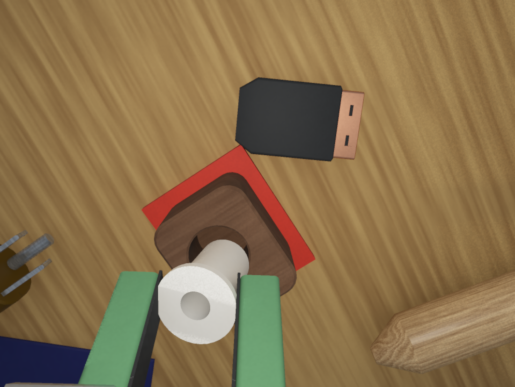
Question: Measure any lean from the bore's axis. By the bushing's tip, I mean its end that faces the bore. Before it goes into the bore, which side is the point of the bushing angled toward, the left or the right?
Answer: It's angled toward the right.
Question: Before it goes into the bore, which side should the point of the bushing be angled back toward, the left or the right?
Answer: It should be angled back toward the left.
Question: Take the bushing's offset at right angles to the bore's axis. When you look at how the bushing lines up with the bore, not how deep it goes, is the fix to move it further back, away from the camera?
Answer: Yes
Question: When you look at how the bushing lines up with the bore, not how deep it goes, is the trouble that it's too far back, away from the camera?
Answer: No
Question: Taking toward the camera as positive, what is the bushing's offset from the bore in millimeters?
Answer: 1.4 mm
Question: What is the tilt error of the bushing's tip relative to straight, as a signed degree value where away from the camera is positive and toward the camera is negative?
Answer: -3.1°
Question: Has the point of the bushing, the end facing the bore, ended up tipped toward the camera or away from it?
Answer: Toward the camera
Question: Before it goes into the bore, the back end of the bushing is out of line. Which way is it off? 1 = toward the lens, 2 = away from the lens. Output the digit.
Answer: 2
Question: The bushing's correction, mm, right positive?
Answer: -2.2 mm
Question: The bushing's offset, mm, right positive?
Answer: 2.2 mm
